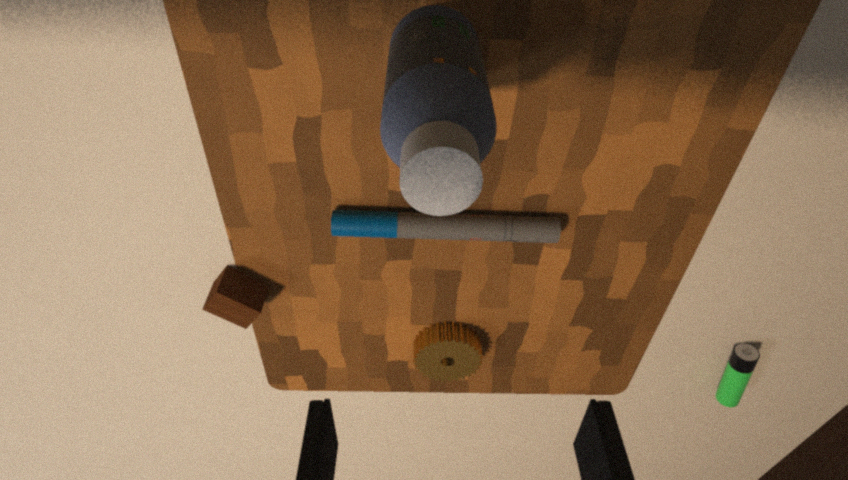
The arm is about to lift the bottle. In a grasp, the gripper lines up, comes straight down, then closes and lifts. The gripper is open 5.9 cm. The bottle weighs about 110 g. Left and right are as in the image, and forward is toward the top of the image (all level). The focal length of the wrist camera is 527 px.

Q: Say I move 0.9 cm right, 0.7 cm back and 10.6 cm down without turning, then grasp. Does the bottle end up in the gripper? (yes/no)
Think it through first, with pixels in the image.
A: Open fingertips: (392, 188) and (539, 189)
Their height above the table: 8.9 cm
Way in: clear.
The fingers overlap it by 2.7 cm from their tips.
They meet a corner or a slope.
That's too steep for friction to hold.
Answer: no
